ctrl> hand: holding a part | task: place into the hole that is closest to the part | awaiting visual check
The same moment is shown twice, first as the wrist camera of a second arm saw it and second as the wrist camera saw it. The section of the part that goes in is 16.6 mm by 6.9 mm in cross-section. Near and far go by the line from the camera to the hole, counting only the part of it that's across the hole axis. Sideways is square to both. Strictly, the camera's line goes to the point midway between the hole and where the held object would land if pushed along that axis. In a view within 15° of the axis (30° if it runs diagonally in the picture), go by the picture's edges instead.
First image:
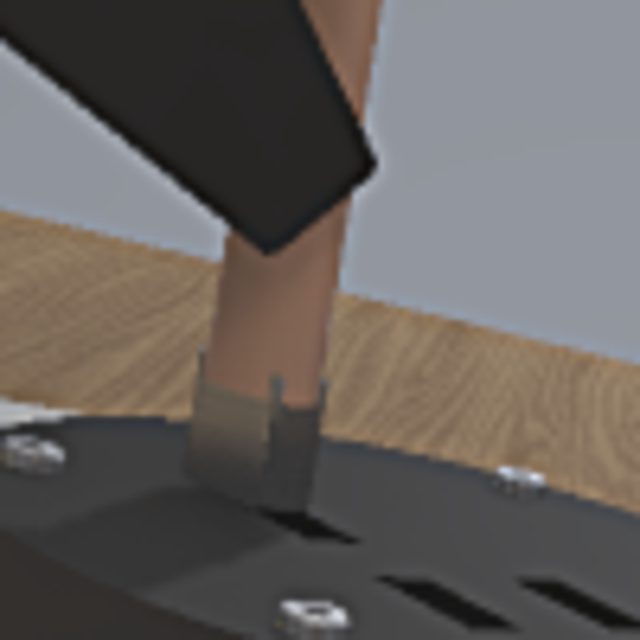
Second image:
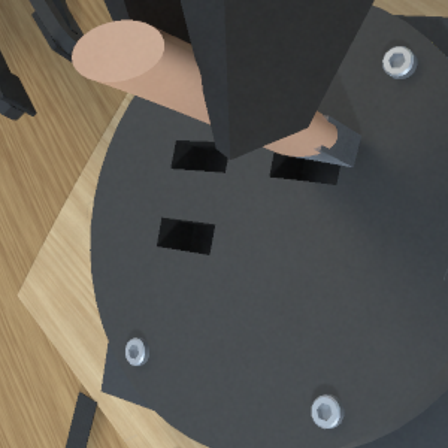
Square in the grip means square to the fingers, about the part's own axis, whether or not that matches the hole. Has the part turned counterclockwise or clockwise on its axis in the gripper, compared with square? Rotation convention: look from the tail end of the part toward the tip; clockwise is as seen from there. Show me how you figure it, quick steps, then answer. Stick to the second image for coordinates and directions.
Across its tip, its midline runs from (319, 160) to (326, 131)
Square in the fingers, that would run from (314, 158) to (332, 133)
So it's rolled about 25° counterclockwise
Answer: counterclockwise

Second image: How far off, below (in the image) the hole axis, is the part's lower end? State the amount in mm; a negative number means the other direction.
-5.2

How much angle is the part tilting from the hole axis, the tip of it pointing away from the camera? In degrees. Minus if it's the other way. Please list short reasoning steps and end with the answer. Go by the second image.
If it were straight, the part would be seen about 34° from end-on
It's seen about 31° from end-on
Its tail end leans 34 - 31 = 3° toward the camera, so its tip points away from the camera
Answer: 3

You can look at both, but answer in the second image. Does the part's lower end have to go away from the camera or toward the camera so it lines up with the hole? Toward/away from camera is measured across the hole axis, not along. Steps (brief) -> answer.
The second image: tip at (323, 146), hole at (305, 164)
The first image: tip at (243, 494), hole at (292, 518)
Let g be the gap along the axis, d the offset away from the second image's camera, and s the offset downward in the second image
s ≈ -5.2 mm
In the second image it looks -1.9 mm out along the axis: 0.57 g + 0.82 d + 0.02 s = -1.9
In the first image it looks 1.6 mm out along the axis: 0.97 g - 0.21 d + 0.08 s = 1.6
Solving: g = 1.4 mm, d = -3.2 mm
Answer: away

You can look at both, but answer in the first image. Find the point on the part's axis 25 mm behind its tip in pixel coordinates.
(278, 275)

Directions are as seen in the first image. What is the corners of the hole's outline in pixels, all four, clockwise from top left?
(225, 495), (276, 497), (361, 542), (309, 541)

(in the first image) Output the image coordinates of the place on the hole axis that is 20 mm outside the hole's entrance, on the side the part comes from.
(328, 347)

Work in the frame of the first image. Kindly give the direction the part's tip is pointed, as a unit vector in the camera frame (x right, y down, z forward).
[-0.19, 0.95, 0.23]

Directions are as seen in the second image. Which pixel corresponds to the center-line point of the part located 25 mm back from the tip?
(258, 113)

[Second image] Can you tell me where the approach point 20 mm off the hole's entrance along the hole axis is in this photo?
(248, 141)

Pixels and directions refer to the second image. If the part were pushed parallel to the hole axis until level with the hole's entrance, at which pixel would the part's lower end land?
(326, 147)

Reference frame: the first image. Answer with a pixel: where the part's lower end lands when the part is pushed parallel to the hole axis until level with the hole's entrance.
(241, 505)
